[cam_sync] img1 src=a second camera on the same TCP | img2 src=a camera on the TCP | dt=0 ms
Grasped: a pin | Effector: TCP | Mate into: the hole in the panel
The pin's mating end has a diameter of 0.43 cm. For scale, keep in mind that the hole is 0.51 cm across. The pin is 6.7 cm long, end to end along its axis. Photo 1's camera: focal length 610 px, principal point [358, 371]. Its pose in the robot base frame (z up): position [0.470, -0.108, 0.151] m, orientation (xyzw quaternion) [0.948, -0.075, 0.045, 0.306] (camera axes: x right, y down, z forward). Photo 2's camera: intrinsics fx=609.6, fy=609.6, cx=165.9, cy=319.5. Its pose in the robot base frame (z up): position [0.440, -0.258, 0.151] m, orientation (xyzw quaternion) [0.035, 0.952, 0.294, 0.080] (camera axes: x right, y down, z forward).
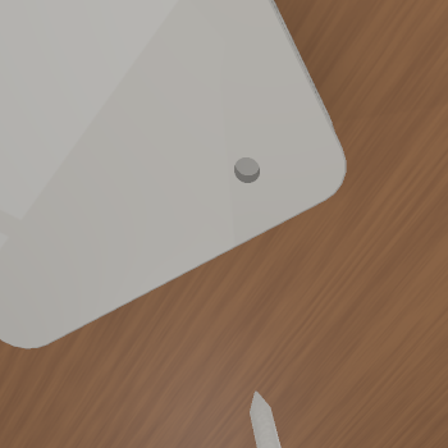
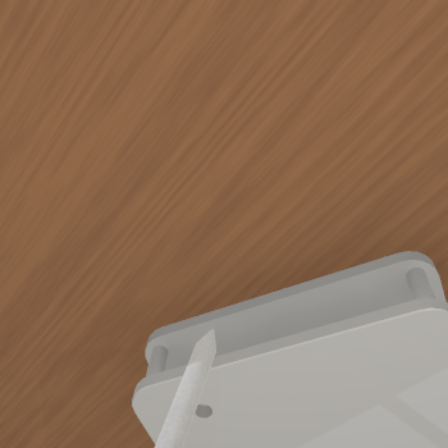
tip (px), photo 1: [256, 392]
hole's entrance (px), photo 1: [247, 170]
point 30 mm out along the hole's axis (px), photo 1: [244, 228]
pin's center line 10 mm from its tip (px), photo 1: [263, 422]
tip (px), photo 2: [212, 330]
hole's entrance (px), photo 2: [203, 411]
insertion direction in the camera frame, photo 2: [0.13, -0.57, 0.81]
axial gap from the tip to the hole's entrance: 19 mm
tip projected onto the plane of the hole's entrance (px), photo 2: [218, 283]
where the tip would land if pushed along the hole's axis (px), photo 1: [256, 344]
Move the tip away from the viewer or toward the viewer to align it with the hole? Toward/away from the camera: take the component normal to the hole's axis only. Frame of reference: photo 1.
toward
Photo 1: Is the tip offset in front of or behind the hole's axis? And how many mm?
behind, 41 mm
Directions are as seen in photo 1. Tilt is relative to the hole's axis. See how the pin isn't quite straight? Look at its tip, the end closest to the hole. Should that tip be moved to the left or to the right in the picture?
Right
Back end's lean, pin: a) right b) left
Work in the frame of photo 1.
a
